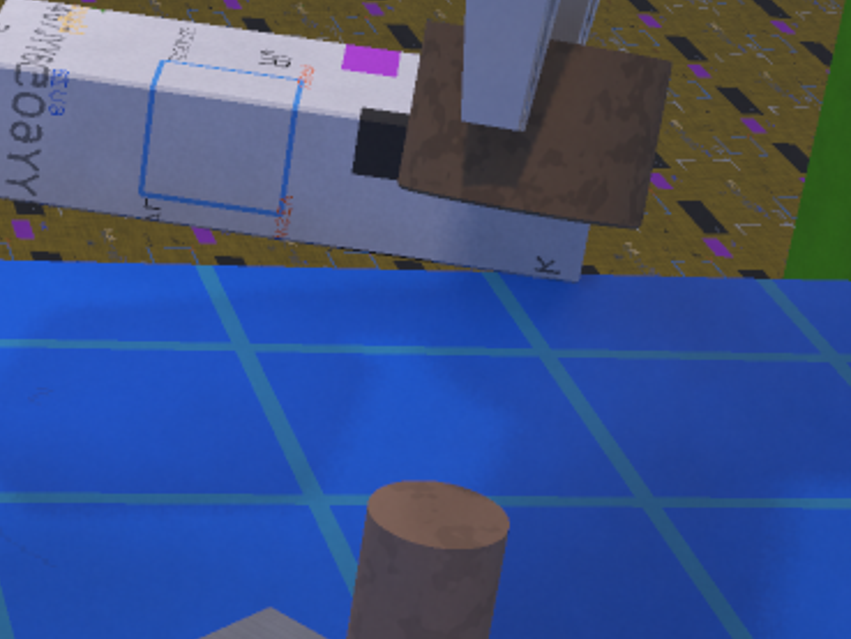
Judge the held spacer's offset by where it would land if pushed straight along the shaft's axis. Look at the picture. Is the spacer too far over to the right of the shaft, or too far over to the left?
right
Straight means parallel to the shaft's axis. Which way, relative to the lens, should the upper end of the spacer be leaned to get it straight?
Toward the lens
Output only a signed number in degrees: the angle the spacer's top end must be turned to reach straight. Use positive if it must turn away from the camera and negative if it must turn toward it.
-19
